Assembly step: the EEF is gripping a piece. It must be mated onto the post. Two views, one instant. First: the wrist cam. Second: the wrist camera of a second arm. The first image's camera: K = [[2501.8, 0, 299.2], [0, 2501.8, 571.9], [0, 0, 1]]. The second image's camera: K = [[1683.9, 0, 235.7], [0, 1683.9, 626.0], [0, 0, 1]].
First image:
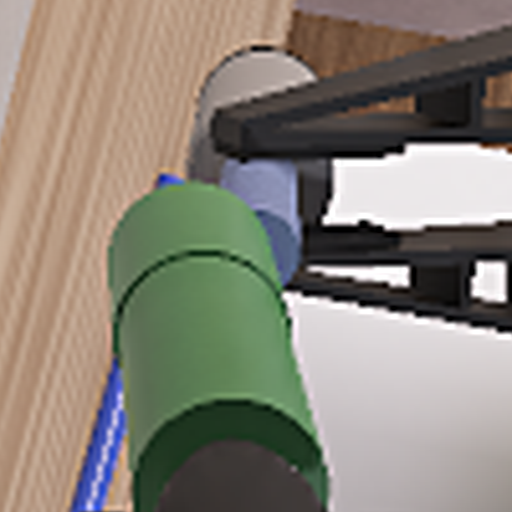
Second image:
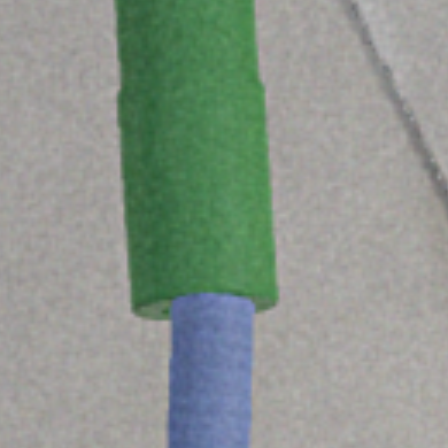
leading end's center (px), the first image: [189, 261]
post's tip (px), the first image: [255, 252]
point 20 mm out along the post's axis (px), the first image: [252, 301]
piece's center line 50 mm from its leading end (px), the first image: [228, 479]
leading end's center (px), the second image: [205, 309]
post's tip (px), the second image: [212, 304]
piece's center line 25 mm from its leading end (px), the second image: [187, 41]
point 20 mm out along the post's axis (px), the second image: [219, 89]
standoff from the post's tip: 1 mm
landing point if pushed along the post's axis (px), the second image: [204, 320]
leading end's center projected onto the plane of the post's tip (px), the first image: [189, 258]
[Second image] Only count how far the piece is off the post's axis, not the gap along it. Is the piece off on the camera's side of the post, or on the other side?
the other side
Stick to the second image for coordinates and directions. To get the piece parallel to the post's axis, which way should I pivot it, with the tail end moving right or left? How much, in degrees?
right, 6 deg
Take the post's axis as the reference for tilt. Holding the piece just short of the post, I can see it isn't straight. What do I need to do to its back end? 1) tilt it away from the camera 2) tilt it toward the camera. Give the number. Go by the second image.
1
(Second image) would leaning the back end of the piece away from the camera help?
yes
